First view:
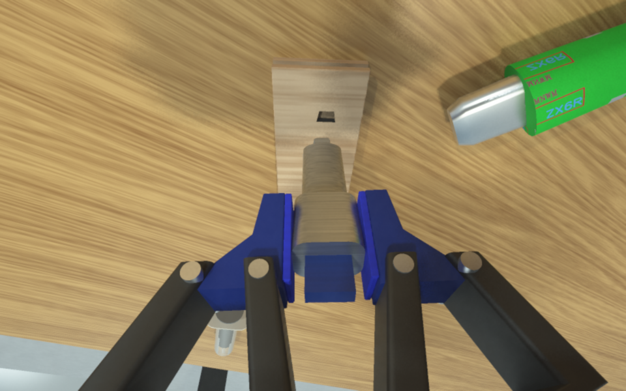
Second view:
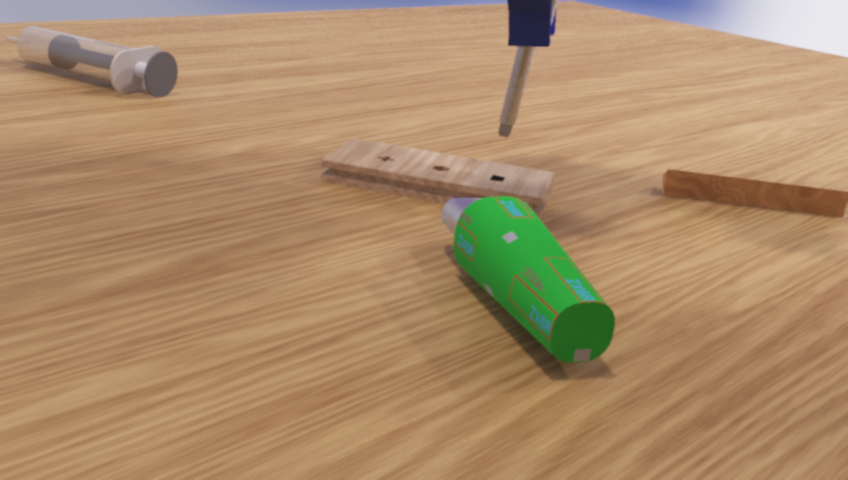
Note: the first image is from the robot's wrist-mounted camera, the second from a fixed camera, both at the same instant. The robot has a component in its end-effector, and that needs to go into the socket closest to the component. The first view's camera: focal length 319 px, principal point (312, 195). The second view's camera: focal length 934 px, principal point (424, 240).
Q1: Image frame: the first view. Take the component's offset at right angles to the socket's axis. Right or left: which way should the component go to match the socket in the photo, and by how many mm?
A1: Right, 2 mm

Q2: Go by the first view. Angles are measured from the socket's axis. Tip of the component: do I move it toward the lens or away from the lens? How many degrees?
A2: Toward the lens, 7°
